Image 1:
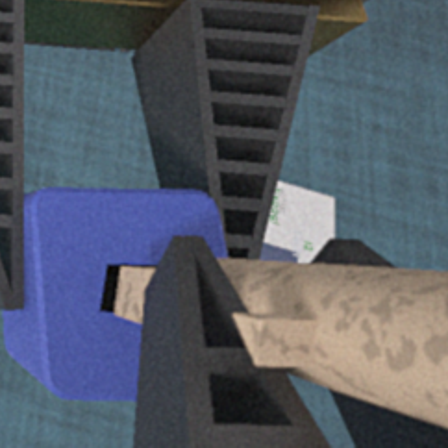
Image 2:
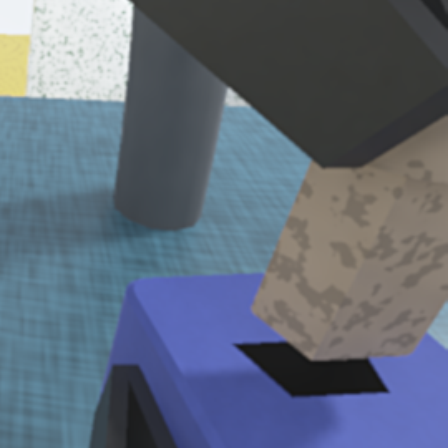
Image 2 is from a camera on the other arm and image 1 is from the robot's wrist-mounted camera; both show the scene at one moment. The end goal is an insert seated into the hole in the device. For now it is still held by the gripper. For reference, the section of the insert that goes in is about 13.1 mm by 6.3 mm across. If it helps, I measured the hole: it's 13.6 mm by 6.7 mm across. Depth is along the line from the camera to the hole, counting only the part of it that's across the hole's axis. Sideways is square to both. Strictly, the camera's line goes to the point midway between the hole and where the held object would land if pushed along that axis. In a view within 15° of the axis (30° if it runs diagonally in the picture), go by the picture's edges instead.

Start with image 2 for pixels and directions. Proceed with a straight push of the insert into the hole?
Yes. It's lined up and straight, so slide it straight in.
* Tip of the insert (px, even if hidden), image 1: [154, 290]
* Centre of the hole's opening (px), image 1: [141, 288]
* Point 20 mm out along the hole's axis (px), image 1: [211, 301]
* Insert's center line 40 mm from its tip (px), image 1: [374, 332]
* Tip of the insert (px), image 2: [334, 333]
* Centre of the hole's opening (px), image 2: [316, 366]
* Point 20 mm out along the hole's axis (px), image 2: [405, 200]
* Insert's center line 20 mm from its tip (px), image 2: [433, 149]
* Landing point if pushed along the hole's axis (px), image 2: [316, 366]
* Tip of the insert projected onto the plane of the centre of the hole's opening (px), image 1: [140, 288]
